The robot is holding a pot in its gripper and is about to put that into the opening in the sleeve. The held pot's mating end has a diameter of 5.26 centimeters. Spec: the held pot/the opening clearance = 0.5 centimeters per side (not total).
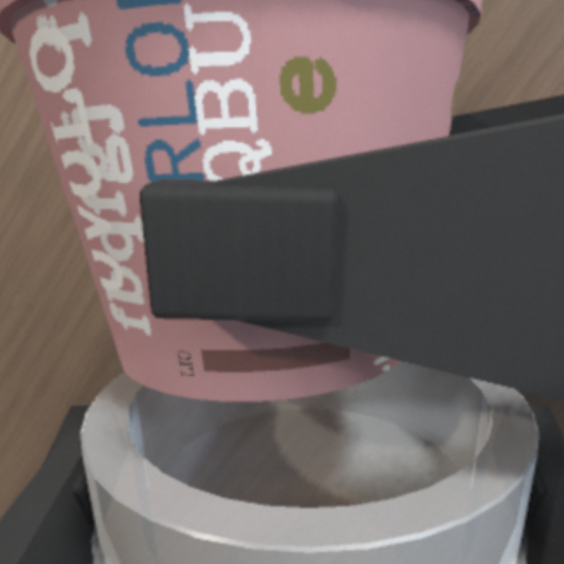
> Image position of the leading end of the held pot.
(268, 339)
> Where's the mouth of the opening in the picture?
(309, 393)
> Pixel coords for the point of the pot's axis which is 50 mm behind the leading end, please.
(248, 32)
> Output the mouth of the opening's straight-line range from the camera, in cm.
9.3 cm
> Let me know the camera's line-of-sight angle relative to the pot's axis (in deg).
71.0°
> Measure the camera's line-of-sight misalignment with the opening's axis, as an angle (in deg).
63.0°
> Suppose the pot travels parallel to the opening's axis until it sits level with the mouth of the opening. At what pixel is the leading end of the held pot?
(269, 376)
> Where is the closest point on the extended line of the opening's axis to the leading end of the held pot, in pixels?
(309, 353)
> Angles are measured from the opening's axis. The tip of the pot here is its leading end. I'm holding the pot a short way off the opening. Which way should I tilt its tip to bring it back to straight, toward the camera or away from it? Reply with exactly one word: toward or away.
away
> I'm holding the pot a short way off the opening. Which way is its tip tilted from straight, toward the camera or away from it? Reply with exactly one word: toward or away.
toward
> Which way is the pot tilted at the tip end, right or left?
Right
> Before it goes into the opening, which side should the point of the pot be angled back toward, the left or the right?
It should be angled back toward the left.
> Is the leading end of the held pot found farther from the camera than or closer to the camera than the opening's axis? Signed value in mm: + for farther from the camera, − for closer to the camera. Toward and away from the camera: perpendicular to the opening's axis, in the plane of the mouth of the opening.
7.5
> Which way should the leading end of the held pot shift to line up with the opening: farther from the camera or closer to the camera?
closer
